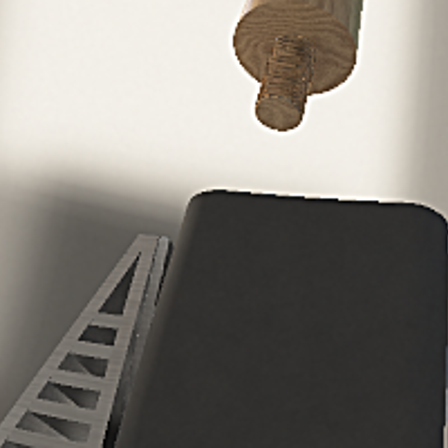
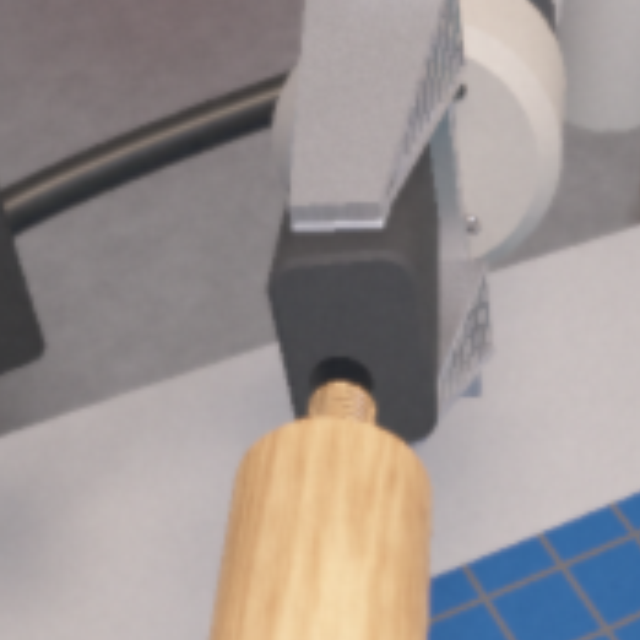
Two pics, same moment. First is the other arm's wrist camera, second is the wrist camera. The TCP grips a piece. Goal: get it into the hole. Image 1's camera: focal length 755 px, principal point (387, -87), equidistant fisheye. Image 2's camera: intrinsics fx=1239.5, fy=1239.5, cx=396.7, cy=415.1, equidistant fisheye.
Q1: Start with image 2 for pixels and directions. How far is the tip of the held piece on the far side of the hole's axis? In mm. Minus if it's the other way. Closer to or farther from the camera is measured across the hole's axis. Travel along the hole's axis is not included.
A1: -18
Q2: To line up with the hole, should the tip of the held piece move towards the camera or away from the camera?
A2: Away
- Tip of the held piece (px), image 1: (278, 115)
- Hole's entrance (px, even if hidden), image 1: (347, 231)
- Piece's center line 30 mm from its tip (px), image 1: (301, 21)
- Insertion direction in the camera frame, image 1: [-0.07, 0.50, -0.86]
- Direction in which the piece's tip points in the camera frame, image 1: [-0.06, 0.50, -0.86]
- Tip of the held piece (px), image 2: (341, 408)
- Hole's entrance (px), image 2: (340, 382)
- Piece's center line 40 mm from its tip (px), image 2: (322, 603)
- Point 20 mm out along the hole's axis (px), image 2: (332, 455)
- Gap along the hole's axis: 30 mm
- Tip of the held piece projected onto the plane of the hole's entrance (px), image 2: (354, 299)
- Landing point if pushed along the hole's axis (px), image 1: (247, 239)
